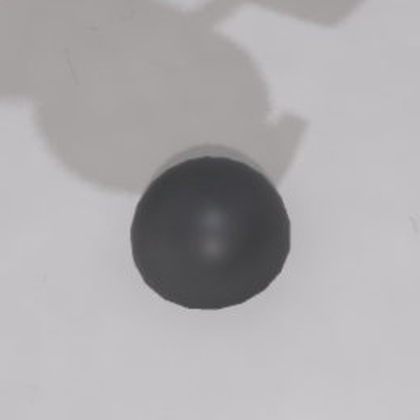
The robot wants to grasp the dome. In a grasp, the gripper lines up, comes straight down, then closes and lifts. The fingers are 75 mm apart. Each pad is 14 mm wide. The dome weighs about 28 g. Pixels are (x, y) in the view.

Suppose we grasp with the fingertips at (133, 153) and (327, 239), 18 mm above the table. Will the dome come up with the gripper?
No.
